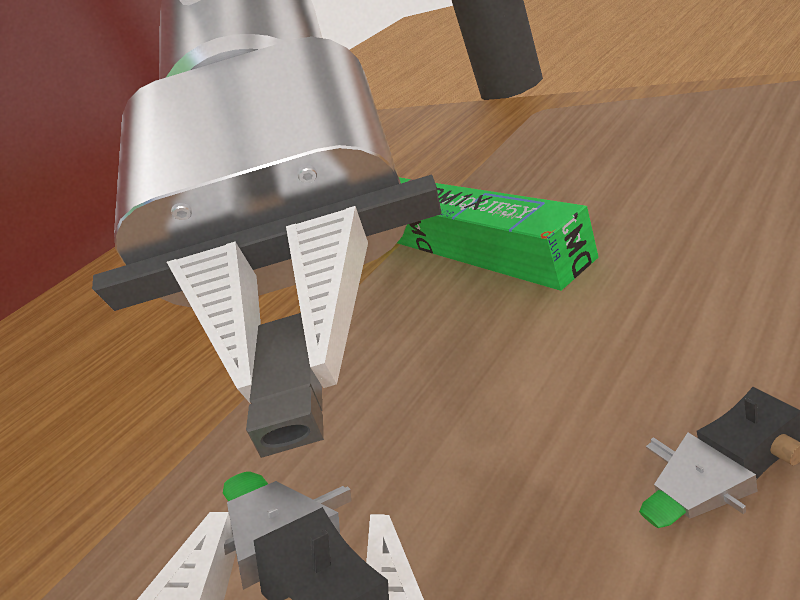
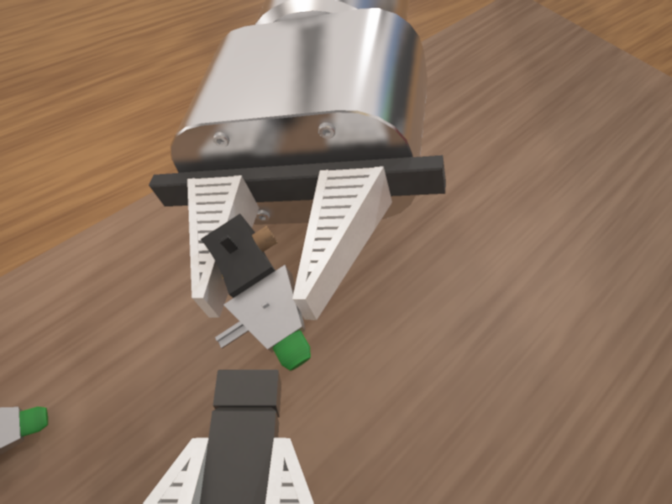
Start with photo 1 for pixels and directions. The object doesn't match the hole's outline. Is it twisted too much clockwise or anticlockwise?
clockwise

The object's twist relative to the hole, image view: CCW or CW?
CW

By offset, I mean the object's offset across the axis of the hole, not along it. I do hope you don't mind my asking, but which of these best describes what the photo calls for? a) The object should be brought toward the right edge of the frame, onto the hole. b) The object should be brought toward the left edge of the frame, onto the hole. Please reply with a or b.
a

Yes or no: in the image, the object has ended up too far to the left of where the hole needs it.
Yes

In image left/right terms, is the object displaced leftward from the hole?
Yes

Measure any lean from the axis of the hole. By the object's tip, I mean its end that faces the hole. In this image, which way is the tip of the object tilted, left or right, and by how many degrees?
Left, 27 degrees

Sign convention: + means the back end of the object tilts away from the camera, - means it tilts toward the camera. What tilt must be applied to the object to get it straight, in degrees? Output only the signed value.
+13

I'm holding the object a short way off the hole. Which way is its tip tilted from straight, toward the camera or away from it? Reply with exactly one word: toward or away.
away

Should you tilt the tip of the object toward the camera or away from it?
toward

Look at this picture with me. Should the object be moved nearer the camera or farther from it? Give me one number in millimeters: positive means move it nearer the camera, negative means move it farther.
+8.1 mm

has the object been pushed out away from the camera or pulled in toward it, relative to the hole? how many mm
pushed out away from the camera, 8.1 mm

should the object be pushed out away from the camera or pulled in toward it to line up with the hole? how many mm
pulled in toward the camera, 8.1 mm
